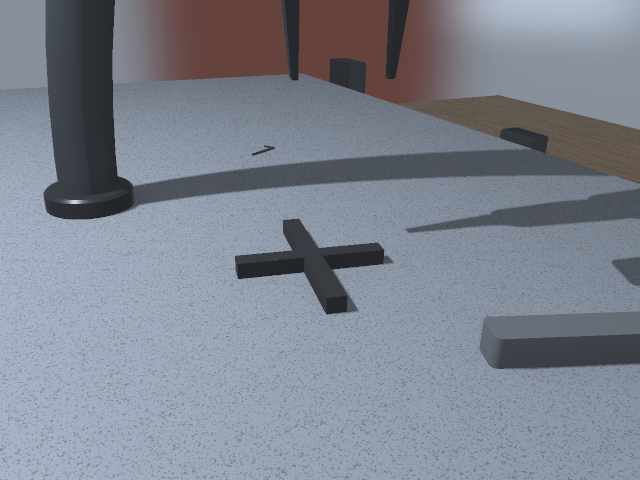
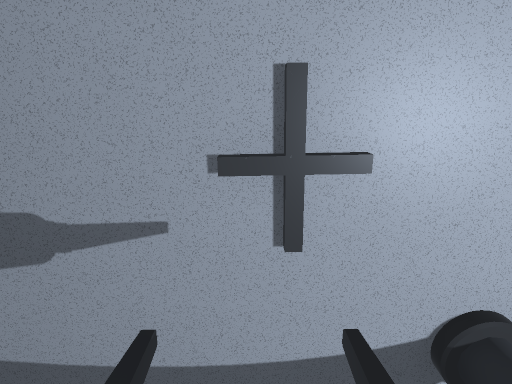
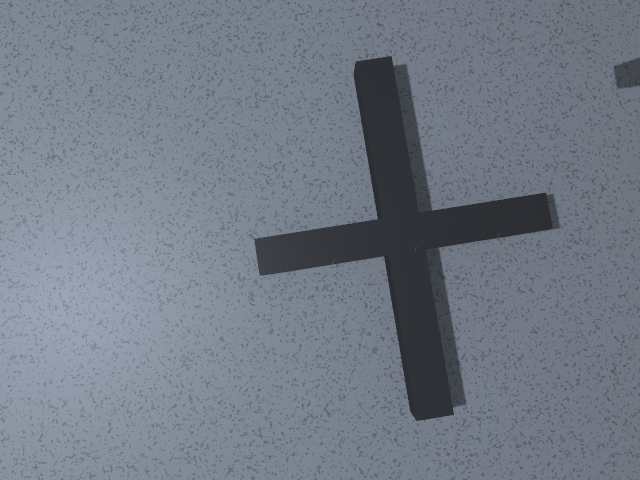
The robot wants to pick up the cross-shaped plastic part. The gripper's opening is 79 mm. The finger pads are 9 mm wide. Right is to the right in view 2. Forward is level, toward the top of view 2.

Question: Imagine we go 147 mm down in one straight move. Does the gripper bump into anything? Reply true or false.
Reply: true
